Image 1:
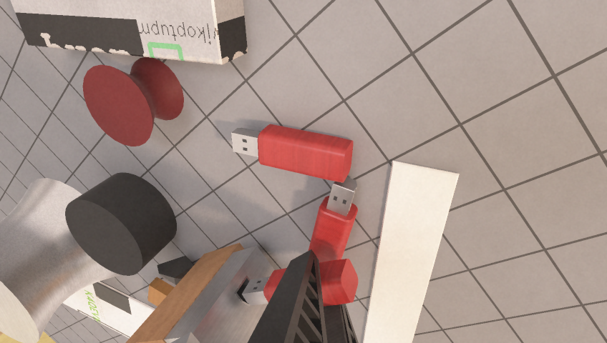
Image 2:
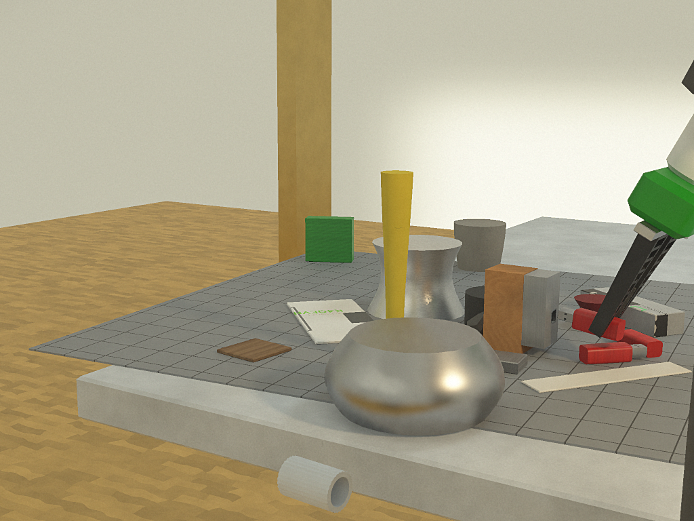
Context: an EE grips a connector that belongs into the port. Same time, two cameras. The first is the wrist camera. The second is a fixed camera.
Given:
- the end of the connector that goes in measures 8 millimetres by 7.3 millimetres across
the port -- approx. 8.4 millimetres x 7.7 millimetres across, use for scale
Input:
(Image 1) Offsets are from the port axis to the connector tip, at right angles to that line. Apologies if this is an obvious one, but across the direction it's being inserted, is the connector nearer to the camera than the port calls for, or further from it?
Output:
nearer
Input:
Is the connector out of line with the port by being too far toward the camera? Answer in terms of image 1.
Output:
Yes
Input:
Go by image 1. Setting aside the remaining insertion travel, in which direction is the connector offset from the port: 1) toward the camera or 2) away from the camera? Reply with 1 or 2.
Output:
1
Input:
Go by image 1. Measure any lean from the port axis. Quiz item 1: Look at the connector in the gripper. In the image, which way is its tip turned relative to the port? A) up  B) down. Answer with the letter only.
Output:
A
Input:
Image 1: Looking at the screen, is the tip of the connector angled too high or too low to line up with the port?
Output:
Too high
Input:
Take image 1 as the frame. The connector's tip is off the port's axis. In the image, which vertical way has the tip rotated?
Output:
Up
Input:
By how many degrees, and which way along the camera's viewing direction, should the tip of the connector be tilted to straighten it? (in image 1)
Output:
9° away from the camera
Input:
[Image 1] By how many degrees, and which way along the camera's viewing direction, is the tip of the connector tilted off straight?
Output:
9° toward the camera
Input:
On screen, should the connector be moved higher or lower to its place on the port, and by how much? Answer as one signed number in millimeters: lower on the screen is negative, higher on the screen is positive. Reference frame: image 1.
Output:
+0.9 mm
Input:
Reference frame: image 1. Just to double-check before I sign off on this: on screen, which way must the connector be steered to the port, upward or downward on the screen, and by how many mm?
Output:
Upward, 0.9 mm
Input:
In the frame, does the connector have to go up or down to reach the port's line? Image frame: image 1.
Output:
It has to go up in the frame.
